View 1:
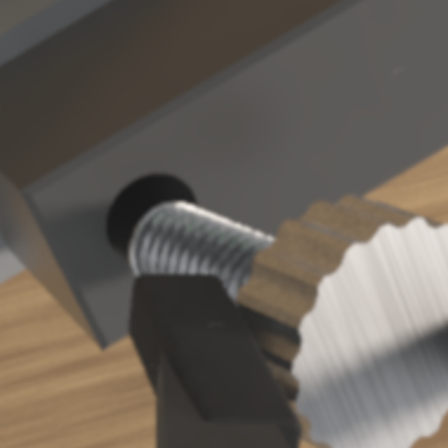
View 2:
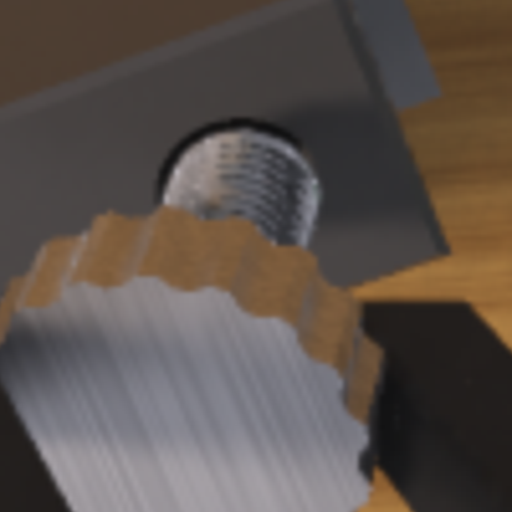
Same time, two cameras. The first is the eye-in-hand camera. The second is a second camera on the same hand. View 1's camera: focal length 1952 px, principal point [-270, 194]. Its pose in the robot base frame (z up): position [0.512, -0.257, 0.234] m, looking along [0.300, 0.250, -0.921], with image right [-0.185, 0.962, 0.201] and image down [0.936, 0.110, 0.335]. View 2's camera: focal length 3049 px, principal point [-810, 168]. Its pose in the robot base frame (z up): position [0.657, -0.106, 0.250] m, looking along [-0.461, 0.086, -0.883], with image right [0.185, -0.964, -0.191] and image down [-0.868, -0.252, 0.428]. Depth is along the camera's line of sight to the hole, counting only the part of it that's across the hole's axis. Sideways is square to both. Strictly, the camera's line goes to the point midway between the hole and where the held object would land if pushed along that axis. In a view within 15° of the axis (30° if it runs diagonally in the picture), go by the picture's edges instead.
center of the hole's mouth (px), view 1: [152, 219]
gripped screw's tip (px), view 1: [164, 244]
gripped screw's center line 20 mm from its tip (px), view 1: [290, 298]
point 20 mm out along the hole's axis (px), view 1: [231, 288]
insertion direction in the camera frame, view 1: [-0.20, -0.34, 0.92]
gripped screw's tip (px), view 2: [246, 191]
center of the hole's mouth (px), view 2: [236, 188]
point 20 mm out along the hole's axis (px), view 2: [271, 323]
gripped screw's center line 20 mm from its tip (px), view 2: [198, 334]
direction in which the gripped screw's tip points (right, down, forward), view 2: [0.43, -0.45, 0.78]
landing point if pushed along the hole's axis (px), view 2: [240, 168]
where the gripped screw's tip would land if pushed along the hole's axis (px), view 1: [151, 232]
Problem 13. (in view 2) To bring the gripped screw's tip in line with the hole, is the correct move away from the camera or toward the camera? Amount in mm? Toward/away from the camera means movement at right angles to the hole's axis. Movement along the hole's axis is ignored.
away, 1.4 mm
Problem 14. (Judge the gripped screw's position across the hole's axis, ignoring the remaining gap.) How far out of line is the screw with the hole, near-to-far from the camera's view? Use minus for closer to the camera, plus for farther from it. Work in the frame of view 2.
-1.4 mm
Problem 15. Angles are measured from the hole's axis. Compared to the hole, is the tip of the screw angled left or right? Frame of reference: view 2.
Right.
